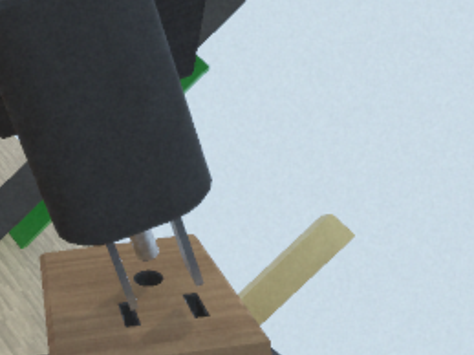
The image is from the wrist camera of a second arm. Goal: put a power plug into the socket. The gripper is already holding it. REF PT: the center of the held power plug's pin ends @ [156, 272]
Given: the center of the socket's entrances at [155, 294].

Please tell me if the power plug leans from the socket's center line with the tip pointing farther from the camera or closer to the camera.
farther
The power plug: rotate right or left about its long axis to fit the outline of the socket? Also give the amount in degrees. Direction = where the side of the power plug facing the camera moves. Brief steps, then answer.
Across its tip, its midline runs from [122, 284] to [189, 259]
Matched to the socket, that would run from [122, 284] to [189, 259]
So it's rolled about 0°
=> 0°
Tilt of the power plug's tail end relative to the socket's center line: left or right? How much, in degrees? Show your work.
Tip at [156, 272]
50 mm back along its center line: [71, 39]
If it were straight, that would be at [133, 20]
The difference has a component of 62.2 px left
At about 5.56 px/mm, that's 62.2 / 5.56 = 11.2 mm
Its tail end leans asin(11.2 / 50) = 13° that way, so its tip points right
=> left, 13°
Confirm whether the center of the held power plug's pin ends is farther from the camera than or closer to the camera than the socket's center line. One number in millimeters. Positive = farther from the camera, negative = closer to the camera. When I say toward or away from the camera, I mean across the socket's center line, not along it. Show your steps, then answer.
Tip at [156, 272], socket at [155, 294]
Gap along the axis ≈ 4.2 mm
Pushed straight in, it lands at [157, 291]
Its miss has a component of 2.1 px farther from the camera
Scale that way ≈ 2.92 px/mm
Offset = 2.1 / 2.92 = 0.7 mm
=> 0.7
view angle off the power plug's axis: 54°
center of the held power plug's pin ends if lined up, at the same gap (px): [153, 274]
